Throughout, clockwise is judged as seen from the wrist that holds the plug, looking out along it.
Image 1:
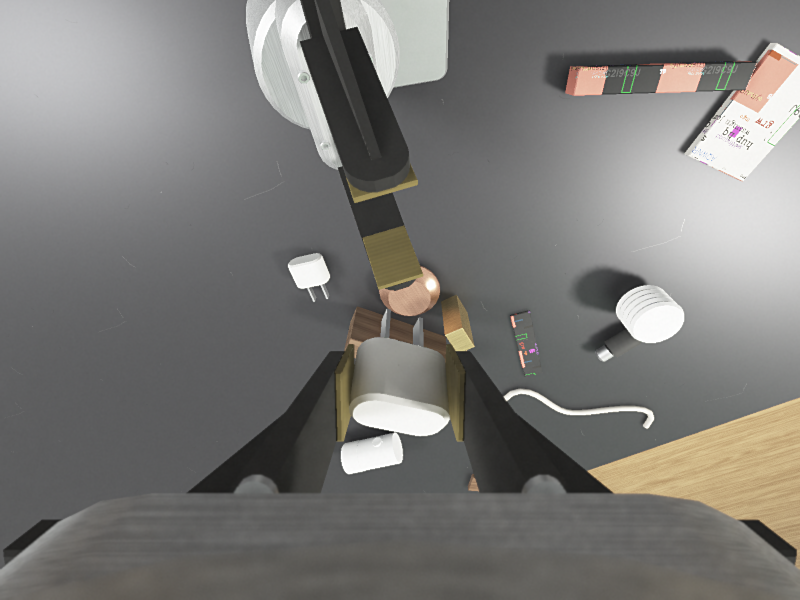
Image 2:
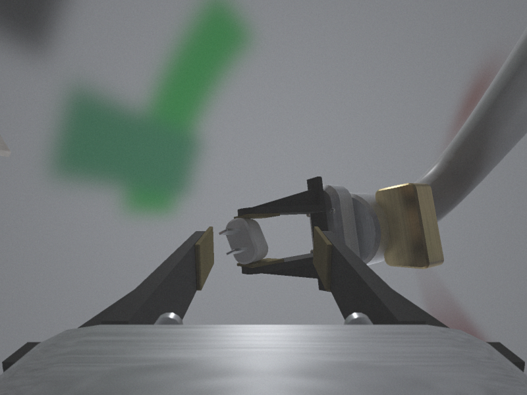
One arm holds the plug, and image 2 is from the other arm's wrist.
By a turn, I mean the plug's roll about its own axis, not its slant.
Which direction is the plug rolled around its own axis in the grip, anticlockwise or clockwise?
clockwise
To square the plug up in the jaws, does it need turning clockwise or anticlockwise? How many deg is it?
anticlockwise, 20°
